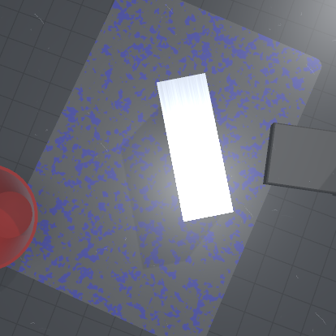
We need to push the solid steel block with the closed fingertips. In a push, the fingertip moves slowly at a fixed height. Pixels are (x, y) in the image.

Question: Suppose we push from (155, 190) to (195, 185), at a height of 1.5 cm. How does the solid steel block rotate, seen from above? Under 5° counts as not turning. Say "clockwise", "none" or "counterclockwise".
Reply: counterclockwise

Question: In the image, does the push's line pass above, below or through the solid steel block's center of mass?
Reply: Below it

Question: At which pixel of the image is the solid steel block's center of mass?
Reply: (194, 151)
